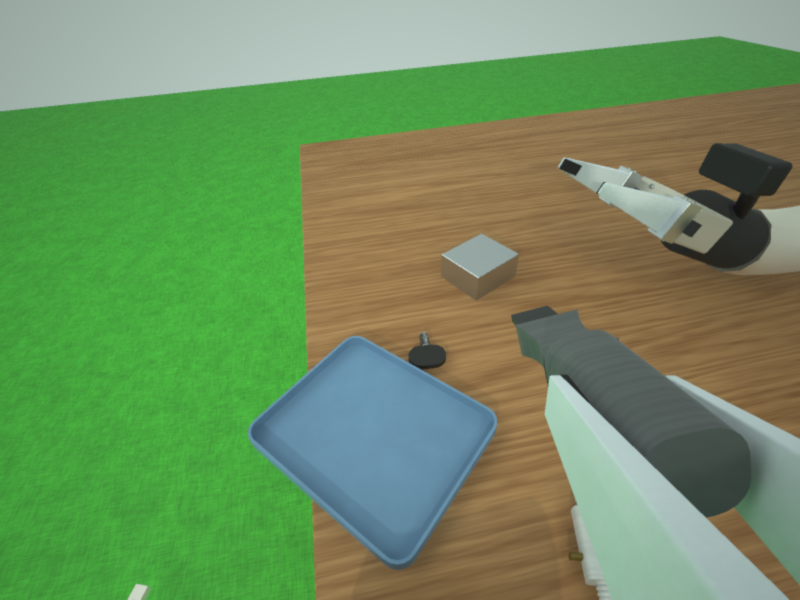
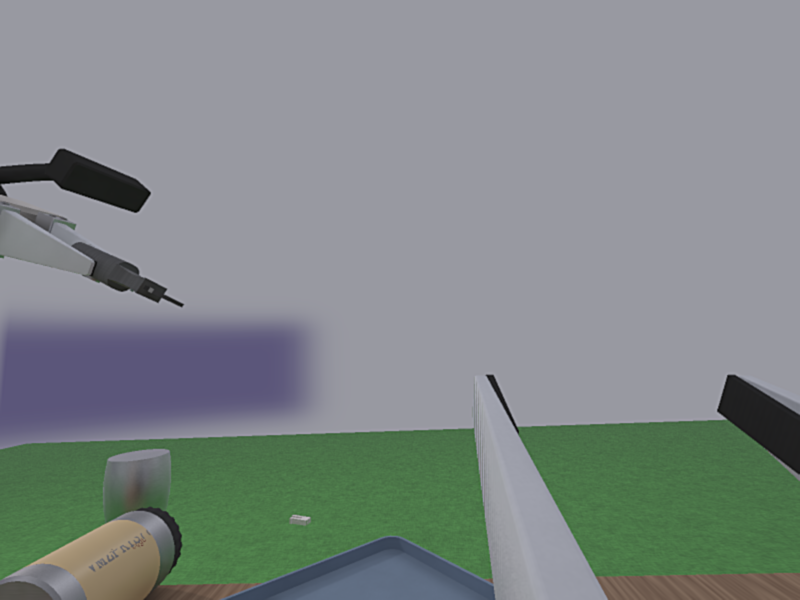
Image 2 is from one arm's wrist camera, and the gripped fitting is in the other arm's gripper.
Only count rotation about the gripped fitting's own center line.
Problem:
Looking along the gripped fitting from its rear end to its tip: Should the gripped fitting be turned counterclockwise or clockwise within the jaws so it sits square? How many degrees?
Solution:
clockwise, 16°

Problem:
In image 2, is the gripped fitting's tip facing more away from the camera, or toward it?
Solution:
toward

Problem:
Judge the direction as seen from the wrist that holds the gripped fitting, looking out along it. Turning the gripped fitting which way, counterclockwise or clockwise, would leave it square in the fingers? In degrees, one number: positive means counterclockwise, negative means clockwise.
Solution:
-16

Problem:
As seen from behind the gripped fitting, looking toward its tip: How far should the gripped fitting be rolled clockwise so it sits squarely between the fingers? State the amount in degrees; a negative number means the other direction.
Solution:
+16

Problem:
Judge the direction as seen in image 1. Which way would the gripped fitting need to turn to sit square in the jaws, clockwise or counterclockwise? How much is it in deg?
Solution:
clockwise, 16°
